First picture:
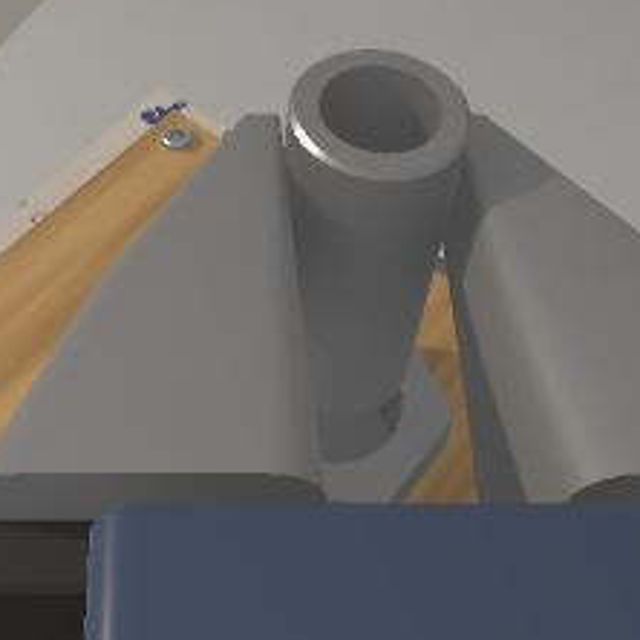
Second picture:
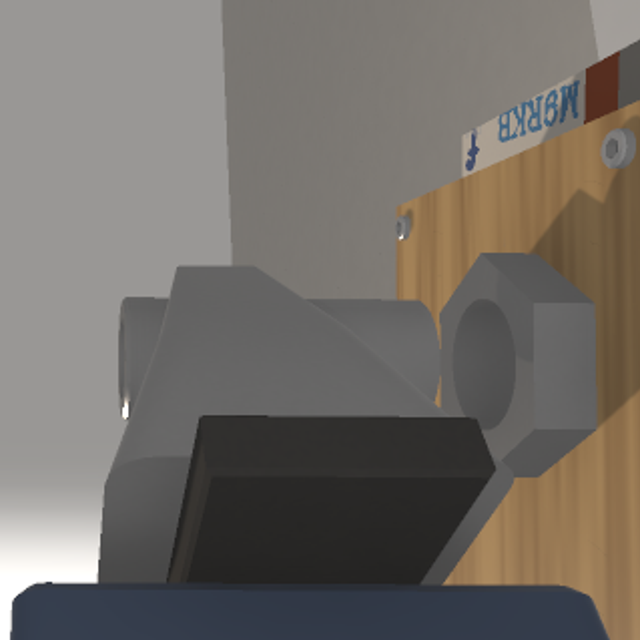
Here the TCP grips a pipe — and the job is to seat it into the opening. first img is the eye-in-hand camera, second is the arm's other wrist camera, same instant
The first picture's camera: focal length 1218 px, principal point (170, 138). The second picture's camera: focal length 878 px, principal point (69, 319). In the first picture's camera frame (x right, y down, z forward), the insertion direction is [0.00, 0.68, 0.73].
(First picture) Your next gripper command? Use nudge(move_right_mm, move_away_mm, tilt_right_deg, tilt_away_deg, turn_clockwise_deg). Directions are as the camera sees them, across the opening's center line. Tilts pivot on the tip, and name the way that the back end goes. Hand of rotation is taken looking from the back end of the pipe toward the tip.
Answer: nudge(-0.1, -0.5, 0, 0, 0)
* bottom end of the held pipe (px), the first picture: (336, 350)
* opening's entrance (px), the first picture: (327, 395)
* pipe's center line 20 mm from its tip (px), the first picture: (353, 257)
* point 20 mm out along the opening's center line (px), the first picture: (342, 311)
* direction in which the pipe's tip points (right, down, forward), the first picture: [0.00, 0.68, 0.73]
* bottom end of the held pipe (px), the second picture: (414, 360)
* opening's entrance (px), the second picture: (481, 364)
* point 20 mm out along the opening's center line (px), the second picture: (354, 363)
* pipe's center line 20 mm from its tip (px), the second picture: (286, 359)
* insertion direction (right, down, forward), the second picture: [1.00, 0.01, 0.01]
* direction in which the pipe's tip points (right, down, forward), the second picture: [1.00, 0.01, 0.01]
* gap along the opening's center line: 10.6 mm
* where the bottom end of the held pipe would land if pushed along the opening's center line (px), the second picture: (481, 361)
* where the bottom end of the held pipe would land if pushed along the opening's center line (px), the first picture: (328, 392)
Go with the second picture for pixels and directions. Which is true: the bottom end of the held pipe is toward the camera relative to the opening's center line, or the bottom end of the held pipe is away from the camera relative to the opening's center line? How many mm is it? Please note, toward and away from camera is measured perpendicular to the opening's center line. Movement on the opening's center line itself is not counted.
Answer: 0.1 mm away
